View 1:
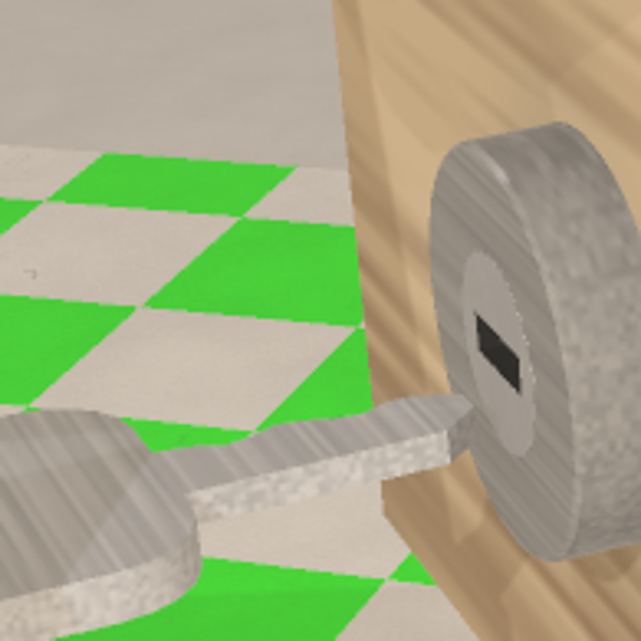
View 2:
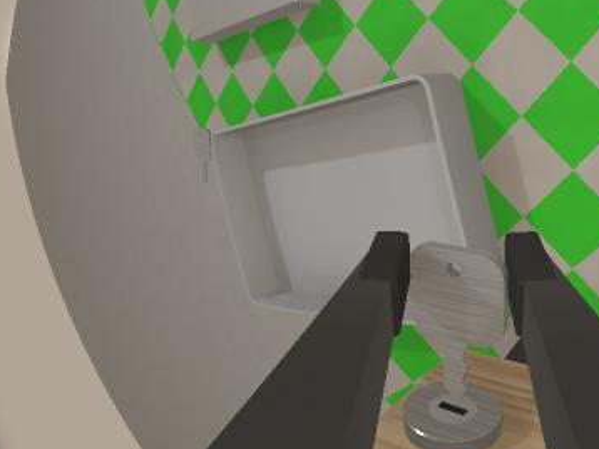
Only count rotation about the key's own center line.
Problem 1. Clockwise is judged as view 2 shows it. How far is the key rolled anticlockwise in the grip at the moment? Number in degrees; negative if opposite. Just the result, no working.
-27
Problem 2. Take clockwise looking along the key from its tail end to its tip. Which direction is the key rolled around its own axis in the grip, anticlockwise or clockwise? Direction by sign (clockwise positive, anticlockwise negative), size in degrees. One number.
27
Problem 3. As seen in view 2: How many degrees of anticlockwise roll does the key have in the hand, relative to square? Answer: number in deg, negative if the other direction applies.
-27
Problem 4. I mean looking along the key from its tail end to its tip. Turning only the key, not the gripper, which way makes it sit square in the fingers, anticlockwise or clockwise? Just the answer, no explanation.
Anticlockwise
